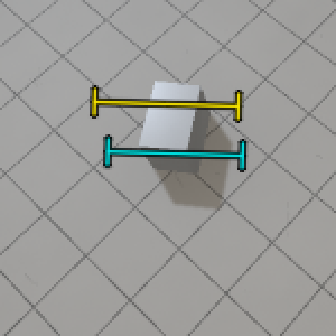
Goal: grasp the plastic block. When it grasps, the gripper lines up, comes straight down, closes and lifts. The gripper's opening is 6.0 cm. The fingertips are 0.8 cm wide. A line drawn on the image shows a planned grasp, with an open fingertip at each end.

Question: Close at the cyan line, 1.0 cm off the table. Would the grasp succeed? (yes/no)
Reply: yes
